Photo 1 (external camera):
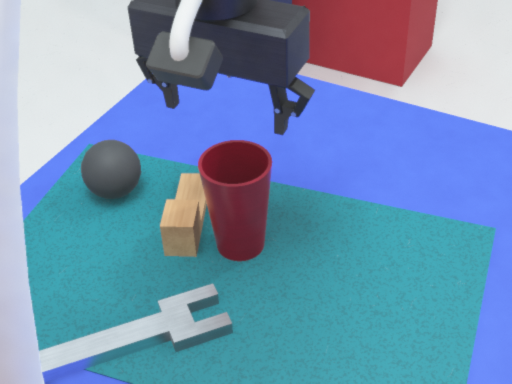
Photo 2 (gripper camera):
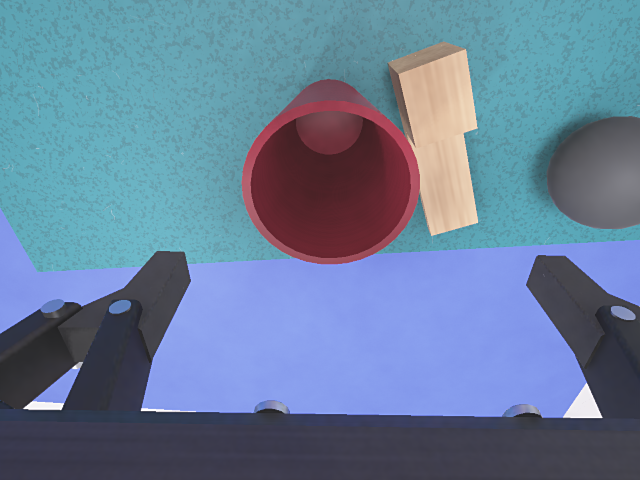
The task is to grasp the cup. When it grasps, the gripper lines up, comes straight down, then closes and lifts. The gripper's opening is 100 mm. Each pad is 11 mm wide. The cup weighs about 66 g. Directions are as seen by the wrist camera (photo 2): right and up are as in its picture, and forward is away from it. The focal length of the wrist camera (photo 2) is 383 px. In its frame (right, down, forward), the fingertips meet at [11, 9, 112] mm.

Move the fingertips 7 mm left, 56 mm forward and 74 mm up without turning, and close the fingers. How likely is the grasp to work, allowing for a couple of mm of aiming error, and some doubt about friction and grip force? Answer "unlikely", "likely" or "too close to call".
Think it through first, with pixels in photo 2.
Open fingertips: [215, 90] and [443, 91]
Their height above the table: 69 mm
Way in: clear.
The fingers overlap it by 39 mm from their tips.
They meet a corner or a slope.
That's too steep for friction to hold.
Answer: unlikely

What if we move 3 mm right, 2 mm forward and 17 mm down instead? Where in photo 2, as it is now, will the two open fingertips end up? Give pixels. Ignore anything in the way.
[201, 323] and [538, 327]

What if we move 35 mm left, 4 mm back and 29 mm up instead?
[60, 164] and [414, 167]

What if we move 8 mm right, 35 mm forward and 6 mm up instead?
[240, 245] and [502, 247]

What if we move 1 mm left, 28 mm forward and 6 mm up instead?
[211, 245] and [484, 248]

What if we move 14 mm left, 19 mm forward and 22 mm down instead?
[164, 326] and [458, 330]

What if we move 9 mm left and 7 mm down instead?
[158, 290] and [500, 294]

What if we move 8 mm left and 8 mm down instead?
[162, 293] and [504, 297]
